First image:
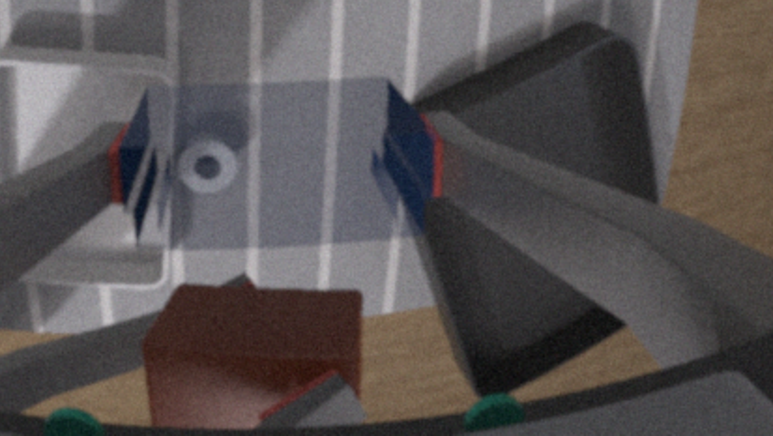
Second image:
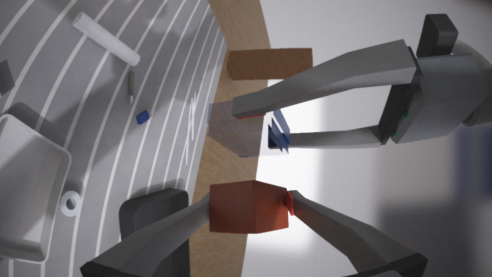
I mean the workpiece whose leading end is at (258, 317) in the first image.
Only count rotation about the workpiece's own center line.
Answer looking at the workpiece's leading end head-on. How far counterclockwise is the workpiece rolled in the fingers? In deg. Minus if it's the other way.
-29.7
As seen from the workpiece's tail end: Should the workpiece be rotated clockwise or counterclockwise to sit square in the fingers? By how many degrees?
Clockwise, 29.7°
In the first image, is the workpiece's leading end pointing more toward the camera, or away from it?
Toward
